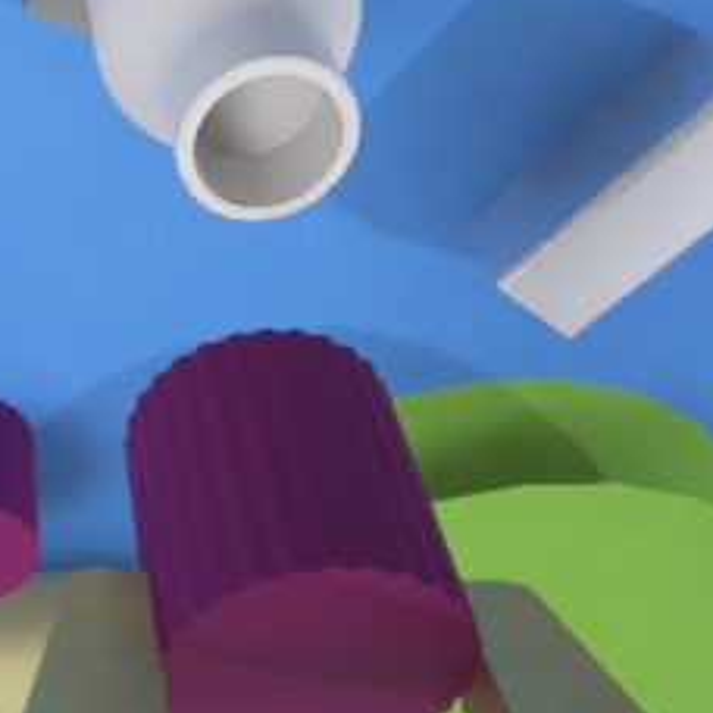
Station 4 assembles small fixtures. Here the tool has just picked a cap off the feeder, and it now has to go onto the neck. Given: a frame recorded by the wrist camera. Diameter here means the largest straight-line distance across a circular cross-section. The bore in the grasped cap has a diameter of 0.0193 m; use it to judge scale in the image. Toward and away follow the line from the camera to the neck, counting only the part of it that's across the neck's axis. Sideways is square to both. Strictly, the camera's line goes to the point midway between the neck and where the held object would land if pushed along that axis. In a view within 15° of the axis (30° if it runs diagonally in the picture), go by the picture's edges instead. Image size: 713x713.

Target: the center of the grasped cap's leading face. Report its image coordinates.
(255, 433)
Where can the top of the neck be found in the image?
(267, 143)
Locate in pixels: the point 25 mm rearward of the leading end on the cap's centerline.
(307, 643)
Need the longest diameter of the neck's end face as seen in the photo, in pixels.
191 px
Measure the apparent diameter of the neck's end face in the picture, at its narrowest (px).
155 px
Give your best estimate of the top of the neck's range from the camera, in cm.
12.8 cm
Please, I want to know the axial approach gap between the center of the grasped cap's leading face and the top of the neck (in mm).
22.7 mm
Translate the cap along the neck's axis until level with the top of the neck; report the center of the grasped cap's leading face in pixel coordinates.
(220, 293)
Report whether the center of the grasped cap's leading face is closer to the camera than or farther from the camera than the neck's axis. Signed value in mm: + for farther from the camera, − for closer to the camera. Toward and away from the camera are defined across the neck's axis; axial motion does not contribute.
15.4
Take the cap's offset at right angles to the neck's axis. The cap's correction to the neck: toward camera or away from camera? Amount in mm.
Toward camera, 15.4 mm.
